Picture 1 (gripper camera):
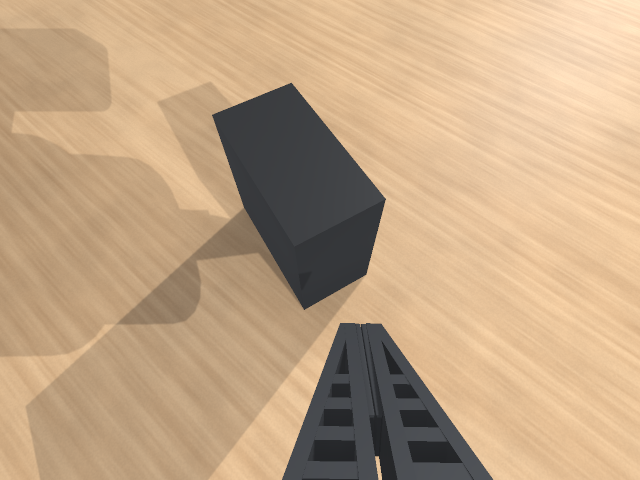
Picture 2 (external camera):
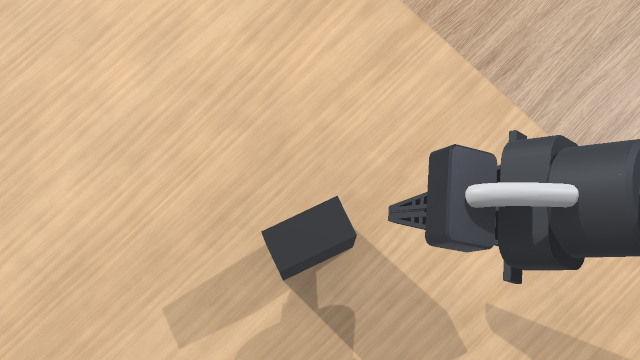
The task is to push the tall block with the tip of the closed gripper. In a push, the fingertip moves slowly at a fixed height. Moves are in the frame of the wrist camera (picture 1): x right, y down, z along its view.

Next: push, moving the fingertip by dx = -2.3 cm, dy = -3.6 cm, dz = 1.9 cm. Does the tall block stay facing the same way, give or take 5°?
No.

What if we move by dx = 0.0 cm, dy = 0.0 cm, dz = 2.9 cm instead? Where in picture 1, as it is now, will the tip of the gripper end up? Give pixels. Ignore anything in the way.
(351, 318)

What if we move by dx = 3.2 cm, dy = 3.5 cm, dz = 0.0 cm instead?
(472, 462)

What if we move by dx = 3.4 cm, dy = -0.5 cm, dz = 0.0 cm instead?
(479, 323)
